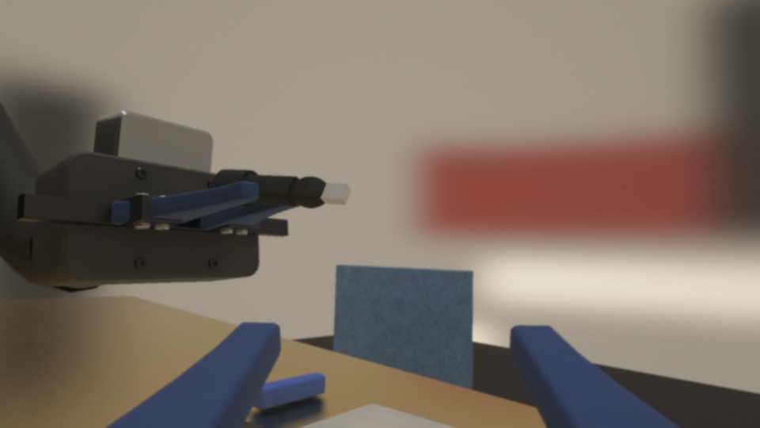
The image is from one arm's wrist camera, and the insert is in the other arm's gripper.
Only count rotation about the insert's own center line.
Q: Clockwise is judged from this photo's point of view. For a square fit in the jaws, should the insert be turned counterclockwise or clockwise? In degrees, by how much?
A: counterclockwise, 27 degrees

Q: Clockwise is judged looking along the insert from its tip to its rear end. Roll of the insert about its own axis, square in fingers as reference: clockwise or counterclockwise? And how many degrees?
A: clockwise, 27 degrees

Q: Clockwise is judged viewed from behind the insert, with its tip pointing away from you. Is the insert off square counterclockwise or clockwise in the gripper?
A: counterclockwise
